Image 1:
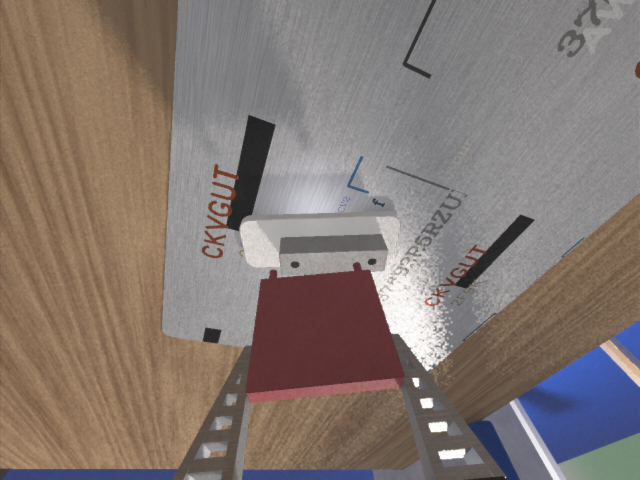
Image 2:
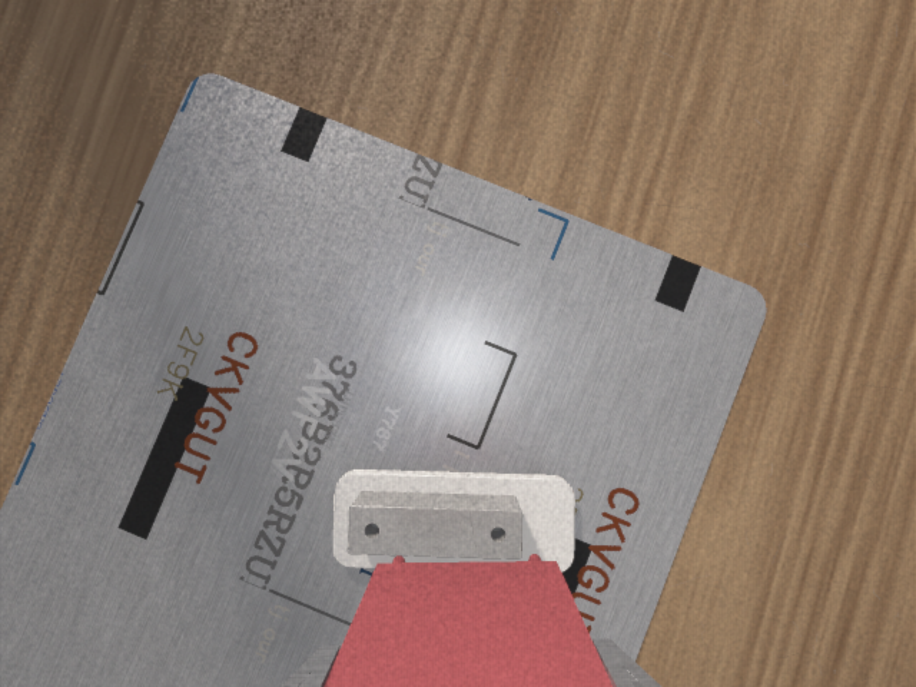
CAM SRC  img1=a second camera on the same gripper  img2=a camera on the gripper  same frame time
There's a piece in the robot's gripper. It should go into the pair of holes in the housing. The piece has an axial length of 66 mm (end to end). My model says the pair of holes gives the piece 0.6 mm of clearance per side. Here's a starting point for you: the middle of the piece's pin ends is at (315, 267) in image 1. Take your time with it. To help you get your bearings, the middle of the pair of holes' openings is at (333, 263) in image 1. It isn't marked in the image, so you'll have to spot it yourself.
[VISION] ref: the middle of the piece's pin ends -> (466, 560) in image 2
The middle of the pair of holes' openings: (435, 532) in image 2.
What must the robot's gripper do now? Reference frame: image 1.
Turn the piece 3 degrees clockwise, as seen from its tail end. Move the piece 11.2 mm to the right and 6.2 mm further from the camera. Then guide it straight in.
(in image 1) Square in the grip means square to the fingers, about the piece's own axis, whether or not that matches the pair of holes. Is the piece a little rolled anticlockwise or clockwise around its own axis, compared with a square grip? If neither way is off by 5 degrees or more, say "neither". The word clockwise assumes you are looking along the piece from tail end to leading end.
neither
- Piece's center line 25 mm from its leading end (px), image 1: (318, 302)
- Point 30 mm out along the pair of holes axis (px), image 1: (339, 302)
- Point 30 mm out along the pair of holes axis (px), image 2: (428, 579)
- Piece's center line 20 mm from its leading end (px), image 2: (466, 596)
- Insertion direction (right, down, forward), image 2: [0.00, 0.04, 1.00]
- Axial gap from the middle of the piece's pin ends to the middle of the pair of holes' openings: 8.9 mm
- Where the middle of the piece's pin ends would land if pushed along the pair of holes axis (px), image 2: (466, 547)
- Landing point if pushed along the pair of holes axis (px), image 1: (314, 257)
